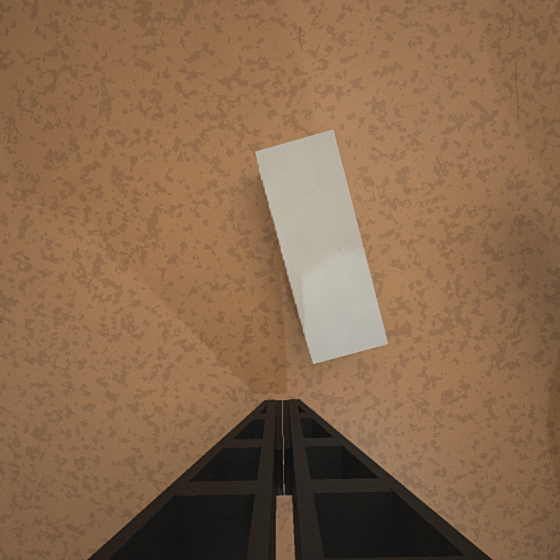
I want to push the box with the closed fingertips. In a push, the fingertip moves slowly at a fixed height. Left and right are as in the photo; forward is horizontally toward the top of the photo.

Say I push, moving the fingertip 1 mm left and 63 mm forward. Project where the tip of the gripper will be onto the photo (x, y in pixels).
[279, 258]

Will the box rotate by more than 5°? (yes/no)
no

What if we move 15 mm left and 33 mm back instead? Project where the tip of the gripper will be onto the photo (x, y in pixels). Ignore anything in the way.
[245, 497]

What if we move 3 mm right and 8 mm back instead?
[291, 437]
